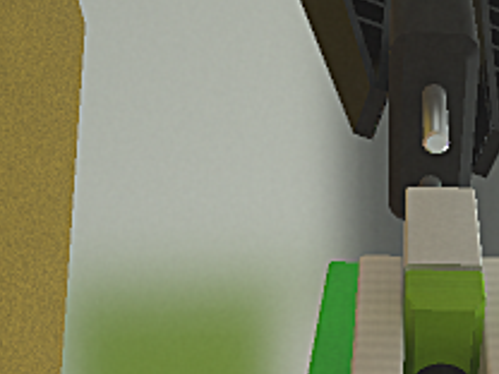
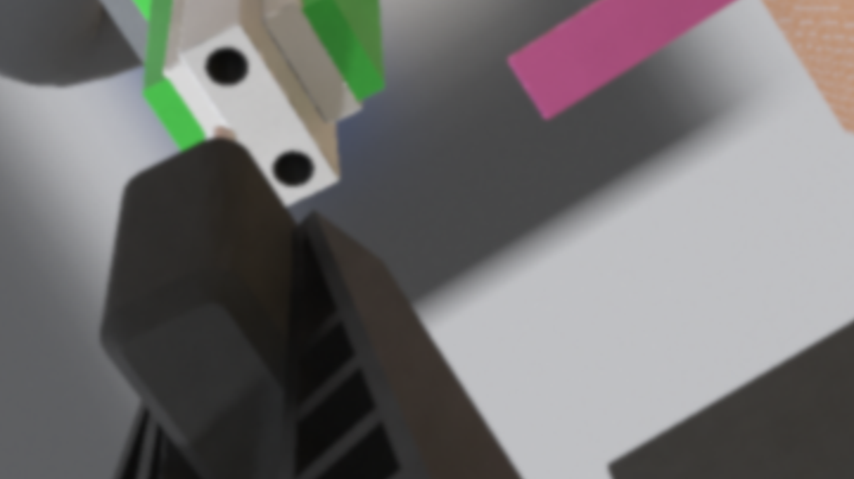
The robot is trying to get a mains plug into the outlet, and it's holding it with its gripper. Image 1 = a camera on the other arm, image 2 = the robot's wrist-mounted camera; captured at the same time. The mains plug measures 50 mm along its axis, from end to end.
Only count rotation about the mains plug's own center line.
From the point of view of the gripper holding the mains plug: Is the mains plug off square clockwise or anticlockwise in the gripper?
Clockwise

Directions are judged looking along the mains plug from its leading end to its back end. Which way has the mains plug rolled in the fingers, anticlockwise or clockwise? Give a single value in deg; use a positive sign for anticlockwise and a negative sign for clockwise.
19.6
